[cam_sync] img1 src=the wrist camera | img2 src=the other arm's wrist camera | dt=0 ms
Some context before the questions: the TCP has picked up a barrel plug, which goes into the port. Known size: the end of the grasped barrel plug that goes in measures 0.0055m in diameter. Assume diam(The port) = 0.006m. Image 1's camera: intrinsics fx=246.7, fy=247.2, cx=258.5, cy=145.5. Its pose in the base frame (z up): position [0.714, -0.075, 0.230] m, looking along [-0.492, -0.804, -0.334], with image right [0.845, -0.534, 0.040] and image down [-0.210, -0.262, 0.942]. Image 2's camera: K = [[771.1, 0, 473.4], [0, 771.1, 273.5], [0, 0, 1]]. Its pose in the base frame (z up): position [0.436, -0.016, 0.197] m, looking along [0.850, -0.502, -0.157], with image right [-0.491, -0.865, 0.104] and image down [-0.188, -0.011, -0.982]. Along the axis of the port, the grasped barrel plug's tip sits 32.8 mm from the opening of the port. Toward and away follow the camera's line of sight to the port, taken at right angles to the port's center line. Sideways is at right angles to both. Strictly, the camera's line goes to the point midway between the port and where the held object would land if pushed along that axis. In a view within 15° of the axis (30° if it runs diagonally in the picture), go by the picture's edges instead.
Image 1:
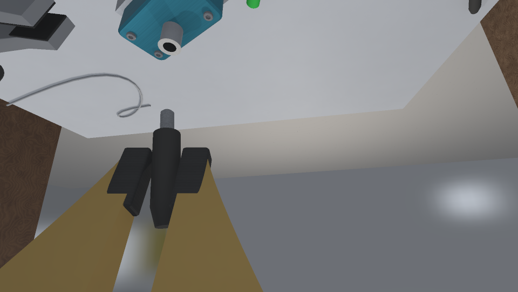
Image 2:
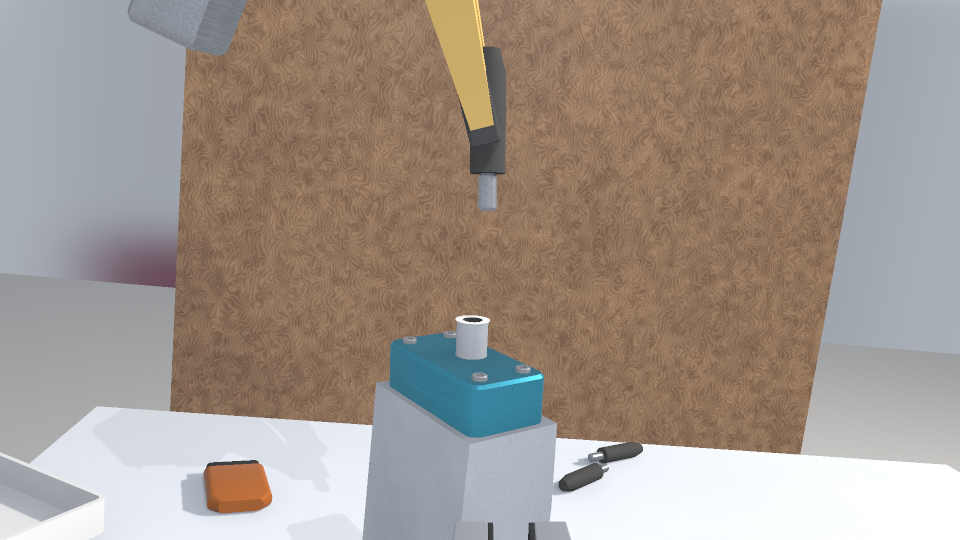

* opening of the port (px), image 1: (169,47)
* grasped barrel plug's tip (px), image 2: (487,210)
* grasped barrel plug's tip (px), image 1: (167,111)
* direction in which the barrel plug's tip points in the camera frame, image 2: [-0.01, 1.00, 0.05]
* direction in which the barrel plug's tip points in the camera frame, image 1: [-0.14, -0.89, 0.43]
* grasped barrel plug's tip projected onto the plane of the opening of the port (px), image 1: (177,51)
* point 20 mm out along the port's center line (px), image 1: (163,82)
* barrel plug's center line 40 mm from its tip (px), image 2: (488,74)
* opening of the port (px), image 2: (472,319)

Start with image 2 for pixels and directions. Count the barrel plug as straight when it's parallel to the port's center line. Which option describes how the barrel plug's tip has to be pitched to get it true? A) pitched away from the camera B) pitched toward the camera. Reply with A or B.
A

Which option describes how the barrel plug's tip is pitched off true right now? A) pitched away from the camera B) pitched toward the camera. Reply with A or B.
B
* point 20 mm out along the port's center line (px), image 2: (475,254)
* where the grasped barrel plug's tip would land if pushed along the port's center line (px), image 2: (482,317)

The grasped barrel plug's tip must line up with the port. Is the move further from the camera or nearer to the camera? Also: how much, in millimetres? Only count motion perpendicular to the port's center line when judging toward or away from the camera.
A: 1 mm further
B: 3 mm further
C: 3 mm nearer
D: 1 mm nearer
C

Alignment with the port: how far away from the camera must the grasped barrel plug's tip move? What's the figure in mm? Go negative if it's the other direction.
-3

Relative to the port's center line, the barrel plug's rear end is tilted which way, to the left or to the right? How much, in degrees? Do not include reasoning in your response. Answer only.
left, 2°

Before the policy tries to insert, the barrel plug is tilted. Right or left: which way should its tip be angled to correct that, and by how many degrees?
Left, 2 degrees
